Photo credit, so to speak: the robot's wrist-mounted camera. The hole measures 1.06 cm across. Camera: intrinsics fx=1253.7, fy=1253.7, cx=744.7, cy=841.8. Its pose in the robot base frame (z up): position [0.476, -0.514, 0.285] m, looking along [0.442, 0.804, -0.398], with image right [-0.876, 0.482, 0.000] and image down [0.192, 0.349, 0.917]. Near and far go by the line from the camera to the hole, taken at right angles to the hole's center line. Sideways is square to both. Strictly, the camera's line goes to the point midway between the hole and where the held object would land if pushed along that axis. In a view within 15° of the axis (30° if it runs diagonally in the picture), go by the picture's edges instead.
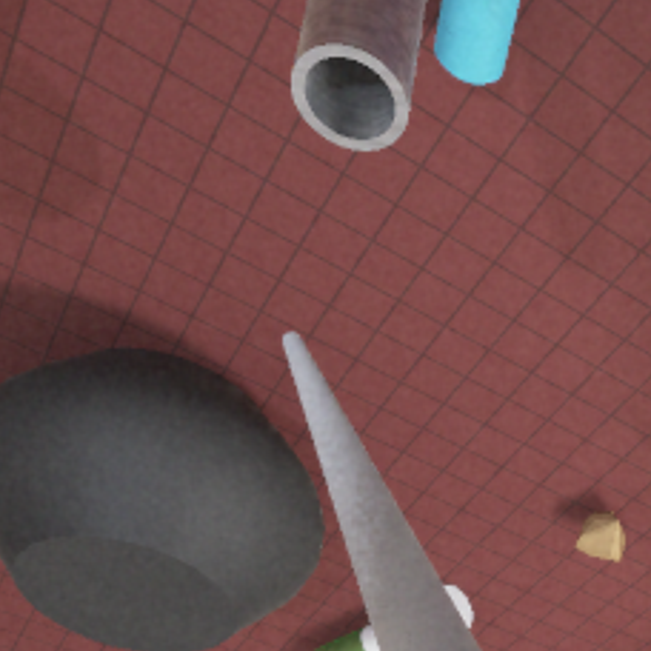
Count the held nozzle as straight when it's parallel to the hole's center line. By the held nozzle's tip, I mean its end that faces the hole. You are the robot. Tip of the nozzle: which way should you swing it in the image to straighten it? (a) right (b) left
a
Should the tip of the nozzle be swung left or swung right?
It should be swung right.
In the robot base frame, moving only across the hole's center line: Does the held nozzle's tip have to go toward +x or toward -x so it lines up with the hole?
-x
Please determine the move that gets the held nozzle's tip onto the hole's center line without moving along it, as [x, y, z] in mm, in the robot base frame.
[-1.4, 0.8, 0.0]
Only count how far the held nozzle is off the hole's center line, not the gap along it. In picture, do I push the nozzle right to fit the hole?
Yes
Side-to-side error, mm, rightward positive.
-1 mm
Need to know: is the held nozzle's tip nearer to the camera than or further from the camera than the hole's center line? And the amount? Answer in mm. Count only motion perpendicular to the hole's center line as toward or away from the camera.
Further, 1 mm
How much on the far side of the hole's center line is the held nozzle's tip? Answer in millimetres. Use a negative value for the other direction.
1
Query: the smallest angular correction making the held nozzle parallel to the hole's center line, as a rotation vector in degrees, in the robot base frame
[12, 23, 0]
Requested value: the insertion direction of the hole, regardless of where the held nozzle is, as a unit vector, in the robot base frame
[0.00, 0.00, -1.00]
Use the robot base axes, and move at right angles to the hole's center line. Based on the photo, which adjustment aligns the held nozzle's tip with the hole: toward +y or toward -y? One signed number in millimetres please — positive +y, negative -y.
1
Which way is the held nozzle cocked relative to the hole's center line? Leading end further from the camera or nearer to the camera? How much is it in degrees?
Further, 12°
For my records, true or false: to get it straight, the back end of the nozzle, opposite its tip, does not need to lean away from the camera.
False
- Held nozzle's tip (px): (291, 339)
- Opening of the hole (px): (350, 99)
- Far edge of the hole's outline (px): (343, 136)
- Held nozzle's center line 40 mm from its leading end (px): (414, 619)
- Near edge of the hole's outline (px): (357, 61)
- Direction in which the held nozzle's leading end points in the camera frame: [-0.43, -0.82, 0.37]
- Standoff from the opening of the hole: 38 mm
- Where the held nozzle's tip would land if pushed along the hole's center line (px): (337, 99)
